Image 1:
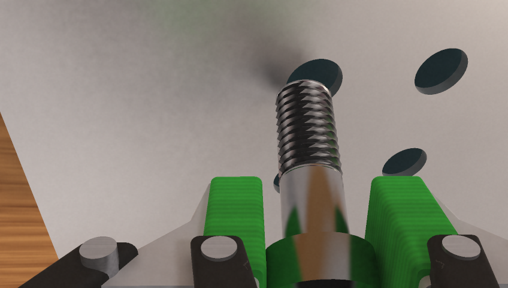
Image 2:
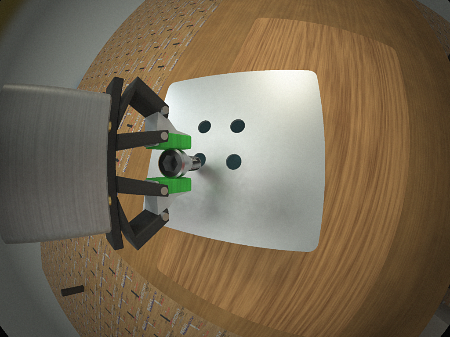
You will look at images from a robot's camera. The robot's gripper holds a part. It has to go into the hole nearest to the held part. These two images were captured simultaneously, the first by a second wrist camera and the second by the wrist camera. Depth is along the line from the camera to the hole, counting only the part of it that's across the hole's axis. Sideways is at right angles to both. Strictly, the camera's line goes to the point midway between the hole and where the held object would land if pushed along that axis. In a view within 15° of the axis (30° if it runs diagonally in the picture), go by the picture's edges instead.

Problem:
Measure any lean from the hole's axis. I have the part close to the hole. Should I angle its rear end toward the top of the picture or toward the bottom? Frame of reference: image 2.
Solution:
Top

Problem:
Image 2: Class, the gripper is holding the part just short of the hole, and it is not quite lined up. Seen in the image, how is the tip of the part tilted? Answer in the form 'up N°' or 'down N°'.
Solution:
up 8°

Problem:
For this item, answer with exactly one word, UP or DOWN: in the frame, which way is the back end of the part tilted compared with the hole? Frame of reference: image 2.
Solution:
DOWN

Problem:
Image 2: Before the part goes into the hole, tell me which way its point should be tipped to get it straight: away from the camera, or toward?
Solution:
Toward

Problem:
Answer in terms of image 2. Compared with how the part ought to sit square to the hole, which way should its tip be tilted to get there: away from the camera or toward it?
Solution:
Toward it

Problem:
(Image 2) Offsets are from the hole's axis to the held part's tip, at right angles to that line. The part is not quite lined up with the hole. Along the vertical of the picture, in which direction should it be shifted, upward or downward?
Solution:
Upward
